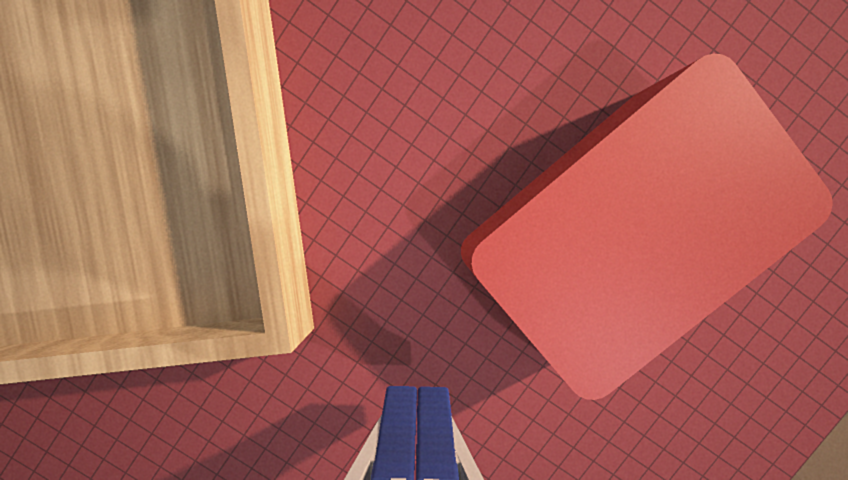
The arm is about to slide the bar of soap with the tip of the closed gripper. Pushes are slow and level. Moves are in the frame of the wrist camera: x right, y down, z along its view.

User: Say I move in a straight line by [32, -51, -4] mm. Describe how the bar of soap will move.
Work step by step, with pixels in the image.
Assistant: The push goes from [417, 398] to [523, 233].
In the image, it goes mostly up.
The center of mass is at [622, 231]. Projected to the push's height, it's at [628, 231].
The push's line passes left of the center of mass.
Pushing up, left of the center of mass, turns it clockwise.
Answer: It slides, and turns clockwise by about 15° (seen from above).

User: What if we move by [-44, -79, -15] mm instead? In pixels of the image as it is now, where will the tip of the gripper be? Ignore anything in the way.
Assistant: [250, 127]

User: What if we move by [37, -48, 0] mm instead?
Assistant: [534, 245]

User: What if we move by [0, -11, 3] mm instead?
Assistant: [417, 359]

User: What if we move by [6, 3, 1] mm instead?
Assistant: [436, 407]
